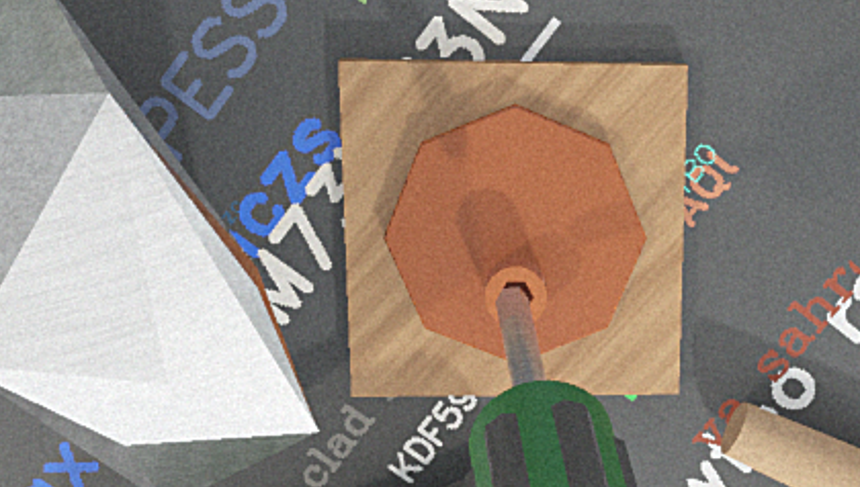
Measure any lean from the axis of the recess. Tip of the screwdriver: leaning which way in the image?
Left

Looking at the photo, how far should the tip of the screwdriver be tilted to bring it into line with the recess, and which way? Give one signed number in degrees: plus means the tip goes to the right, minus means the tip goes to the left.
5°

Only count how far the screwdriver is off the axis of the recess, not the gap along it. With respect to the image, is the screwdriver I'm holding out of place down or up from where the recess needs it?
up

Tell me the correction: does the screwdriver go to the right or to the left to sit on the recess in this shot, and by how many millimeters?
To the right, 0.9 millimeters

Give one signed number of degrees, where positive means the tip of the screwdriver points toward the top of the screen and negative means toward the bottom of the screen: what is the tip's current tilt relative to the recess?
16

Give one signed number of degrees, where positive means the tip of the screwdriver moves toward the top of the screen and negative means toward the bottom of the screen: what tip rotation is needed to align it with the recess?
-16
